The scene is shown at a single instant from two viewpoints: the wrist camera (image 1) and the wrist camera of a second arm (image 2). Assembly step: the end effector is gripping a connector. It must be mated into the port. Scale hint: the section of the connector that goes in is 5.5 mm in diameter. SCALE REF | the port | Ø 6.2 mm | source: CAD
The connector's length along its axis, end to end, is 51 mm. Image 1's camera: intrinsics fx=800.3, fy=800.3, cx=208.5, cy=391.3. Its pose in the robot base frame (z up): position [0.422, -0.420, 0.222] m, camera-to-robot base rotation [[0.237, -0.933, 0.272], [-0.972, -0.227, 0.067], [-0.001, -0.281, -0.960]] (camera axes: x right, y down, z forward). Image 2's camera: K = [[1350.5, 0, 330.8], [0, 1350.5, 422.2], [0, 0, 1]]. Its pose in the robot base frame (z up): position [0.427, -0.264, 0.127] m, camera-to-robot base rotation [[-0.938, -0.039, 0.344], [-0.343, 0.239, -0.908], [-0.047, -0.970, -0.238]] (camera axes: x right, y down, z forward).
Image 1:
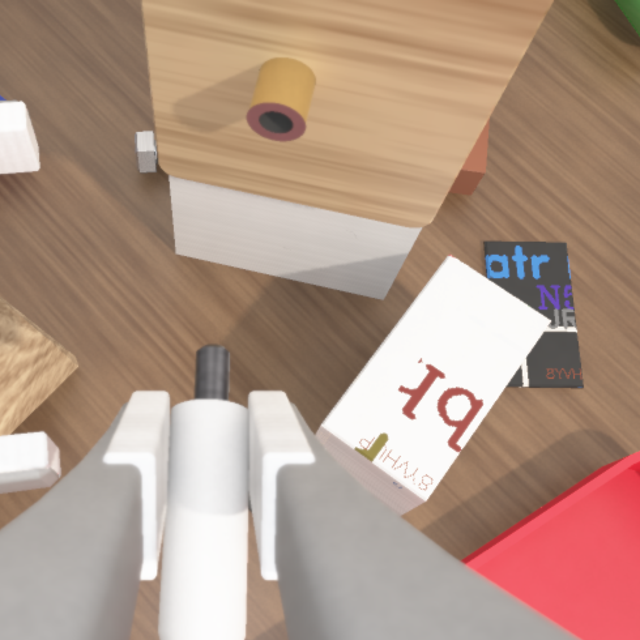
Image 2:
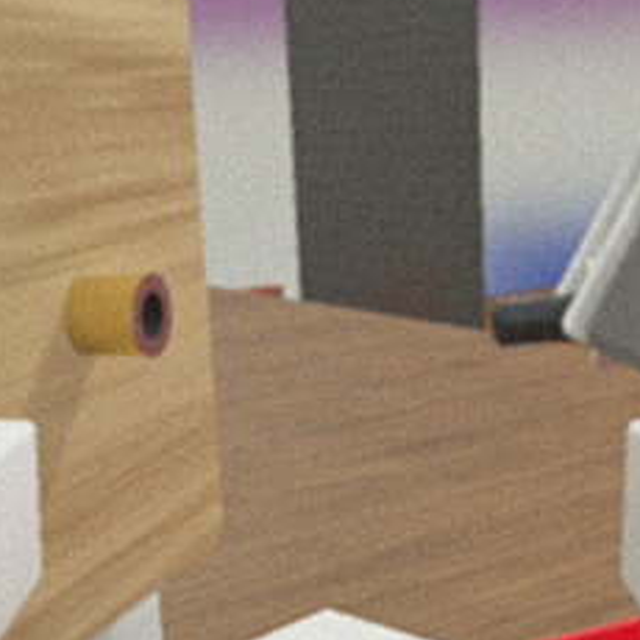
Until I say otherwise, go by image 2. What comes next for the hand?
Tilt the connector's rear end 7 degrees toward the bottom of the picture and 11 degrees nearer to the camera, pivoting on its tip. Shift the connector 0.5 mm toward the top of the picture and 0.8 mm further from the camera. Then guide it straight in.
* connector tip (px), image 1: (213, 349)
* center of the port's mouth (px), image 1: (276, 122)
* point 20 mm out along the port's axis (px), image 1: (250, 222)
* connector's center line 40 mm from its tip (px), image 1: (202, 604)
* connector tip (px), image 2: (491, 324)
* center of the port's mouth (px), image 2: (152, 315)
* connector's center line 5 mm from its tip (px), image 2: (536, 320)
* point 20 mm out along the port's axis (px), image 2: (302, 317)
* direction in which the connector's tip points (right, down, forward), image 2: [-0.98, 0.09, 0.18]
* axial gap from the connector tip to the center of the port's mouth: 43.3 mm
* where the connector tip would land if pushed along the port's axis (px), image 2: (149, 319)
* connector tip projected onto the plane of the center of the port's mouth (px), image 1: (271, 122)
